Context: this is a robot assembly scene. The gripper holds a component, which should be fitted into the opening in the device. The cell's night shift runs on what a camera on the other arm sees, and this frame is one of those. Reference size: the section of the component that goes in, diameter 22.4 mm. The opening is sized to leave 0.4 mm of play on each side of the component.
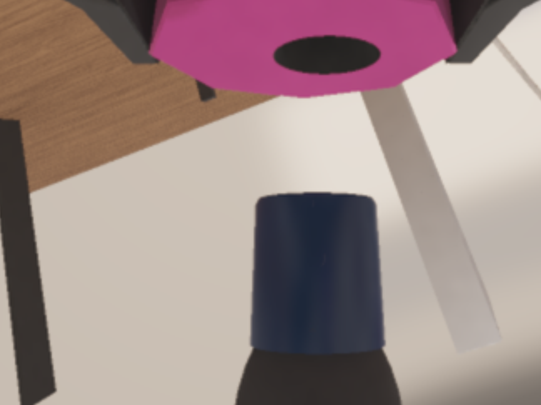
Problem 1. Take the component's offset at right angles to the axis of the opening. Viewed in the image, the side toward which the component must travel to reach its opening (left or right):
Right
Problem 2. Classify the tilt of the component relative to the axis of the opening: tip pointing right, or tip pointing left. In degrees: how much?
0.0 degrees
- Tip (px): [315, 199]
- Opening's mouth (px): [326, 56]
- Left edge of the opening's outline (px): [273, 57]
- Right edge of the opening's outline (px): [380, 56]
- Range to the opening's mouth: 11.1 cm
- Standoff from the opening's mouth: 29.0 mm
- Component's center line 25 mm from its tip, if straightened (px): [317, 361]
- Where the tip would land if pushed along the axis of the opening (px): [314, 53]
